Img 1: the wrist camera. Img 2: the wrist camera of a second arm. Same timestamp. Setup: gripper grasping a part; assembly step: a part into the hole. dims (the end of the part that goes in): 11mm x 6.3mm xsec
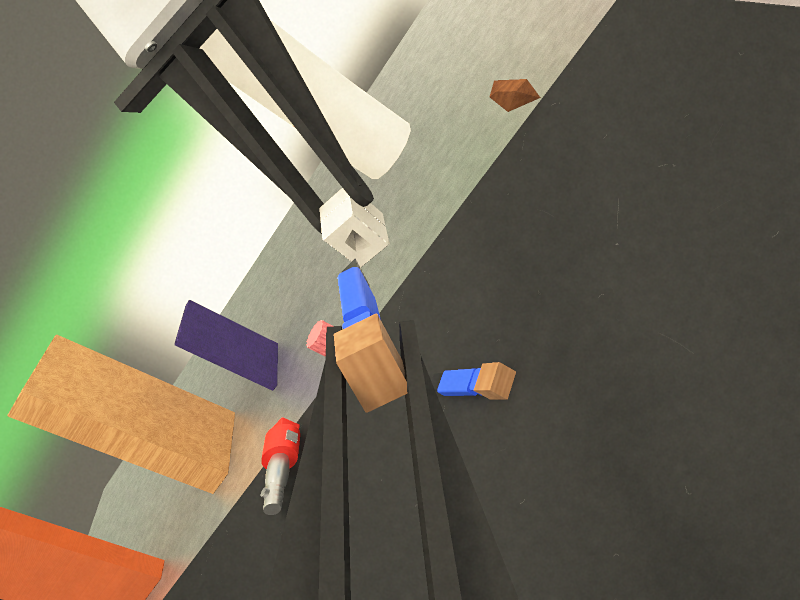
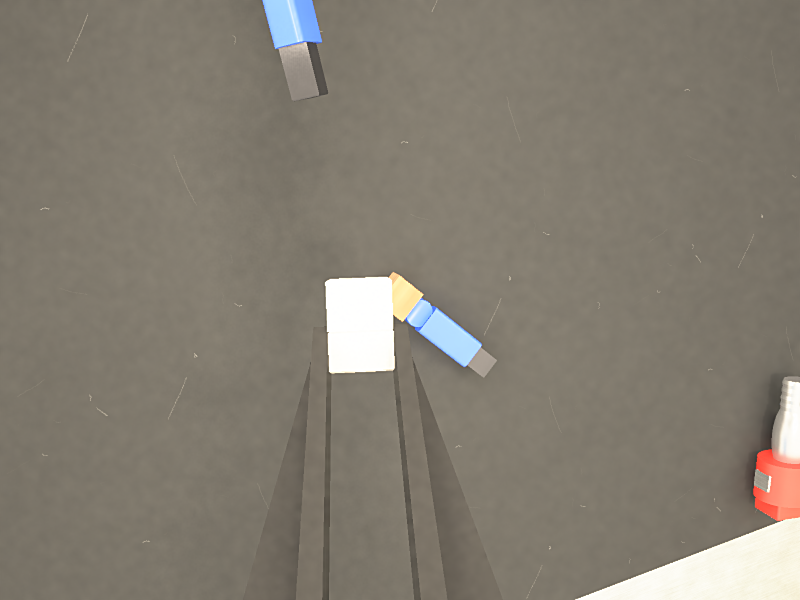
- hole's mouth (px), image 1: (356, 242)
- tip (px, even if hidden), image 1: (354, 275)
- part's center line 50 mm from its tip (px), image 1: (367, 342)
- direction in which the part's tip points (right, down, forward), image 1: [-0.14, -0.38, 0.91]
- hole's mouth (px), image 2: (358, 278)
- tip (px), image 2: (312, 97)
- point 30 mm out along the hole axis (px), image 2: (354, 168)
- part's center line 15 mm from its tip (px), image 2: (296, 32)
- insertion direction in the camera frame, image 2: [0.04, 1.00, 0.05]
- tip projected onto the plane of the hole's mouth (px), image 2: (320, 281)
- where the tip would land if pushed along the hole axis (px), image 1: (343, 203)
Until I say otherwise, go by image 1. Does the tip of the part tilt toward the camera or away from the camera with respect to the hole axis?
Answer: away
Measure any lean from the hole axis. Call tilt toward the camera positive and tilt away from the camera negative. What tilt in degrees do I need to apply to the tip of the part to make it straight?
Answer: +18°
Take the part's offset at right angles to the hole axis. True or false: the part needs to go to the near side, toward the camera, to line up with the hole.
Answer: False
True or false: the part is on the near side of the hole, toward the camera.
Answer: True
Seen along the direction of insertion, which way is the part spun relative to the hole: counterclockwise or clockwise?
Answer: It's spun clockwise.
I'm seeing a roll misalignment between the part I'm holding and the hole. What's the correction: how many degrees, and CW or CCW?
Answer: 19° CCW
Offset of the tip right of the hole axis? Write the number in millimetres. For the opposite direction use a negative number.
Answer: -2.7
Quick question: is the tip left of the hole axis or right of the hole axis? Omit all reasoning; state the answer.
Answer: left
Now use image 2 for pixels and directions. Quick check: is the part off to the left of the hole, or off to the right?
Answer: It's off to the left.
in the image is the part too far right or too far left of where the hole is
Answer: too far left
